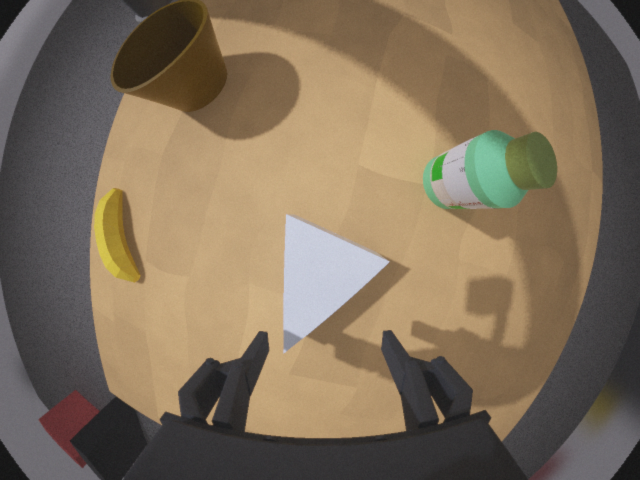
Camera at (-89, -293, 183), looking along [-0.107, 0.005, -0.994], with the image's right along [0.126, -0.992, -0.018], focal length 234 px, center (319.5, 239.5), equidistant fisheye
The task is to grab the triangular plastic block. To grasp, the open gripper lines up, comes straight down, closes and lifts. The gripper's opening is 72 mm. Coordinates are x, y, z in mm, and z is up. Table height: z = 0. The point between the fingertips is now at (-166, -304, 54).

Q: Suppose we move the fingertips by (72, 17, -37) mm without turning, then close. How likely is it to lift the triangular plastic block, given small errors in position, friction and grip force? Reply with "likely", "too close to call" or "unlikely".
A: too close to call

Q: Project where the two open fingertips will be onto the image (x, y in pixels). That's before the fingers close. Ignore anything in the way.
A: (265, 223) and (365, 221)

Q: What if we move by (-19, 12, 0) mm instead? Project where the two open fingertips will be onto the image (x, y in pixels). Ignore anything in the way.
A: (251, 361) and (358, 363)

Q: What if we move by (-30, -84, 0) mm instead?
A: (385, 386) and (470, 371)
